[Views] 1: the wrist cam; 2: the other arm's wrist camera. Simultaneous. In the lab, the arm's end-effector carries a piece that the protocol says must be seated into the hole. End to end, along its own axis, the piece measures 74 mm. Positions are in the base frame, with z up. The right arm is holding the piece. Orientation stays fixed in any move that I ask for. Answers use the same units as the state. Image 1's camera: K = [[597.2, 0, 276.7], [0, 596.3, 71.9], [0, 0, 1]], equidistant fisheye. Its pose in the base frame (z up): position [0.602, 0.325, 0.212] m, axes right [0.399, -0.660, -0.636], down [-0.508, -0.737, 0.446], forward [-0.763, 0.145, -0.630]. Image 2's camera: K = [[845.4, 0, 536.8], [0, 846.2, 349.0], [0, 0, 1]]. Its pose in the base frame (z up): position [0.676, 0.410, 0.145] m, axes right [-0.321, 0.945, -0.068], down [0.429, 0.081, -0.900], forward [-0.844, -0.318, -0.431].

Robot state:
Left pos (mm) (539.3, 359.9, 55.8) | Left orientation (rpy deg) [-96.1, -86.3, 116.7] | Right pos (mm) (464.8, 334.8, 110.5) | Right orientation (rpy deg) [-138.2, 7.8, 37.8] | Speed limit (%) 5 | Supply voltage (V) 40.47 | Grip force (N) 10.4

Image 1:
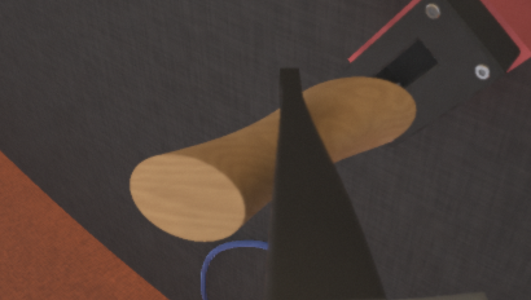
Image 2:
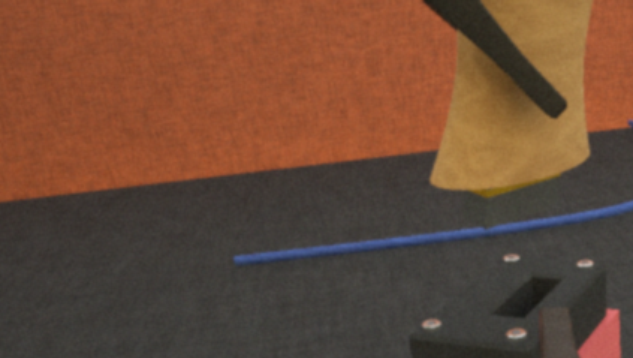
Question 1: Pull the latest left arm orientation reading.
[-96.1, -86.3, 116.7]
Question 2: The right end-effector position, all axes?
(464.8, 334.8, 110.5)
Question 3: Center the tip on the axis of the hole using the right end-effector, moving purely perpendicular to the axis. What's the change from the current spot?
(-6.4, 0.3, 0.0)
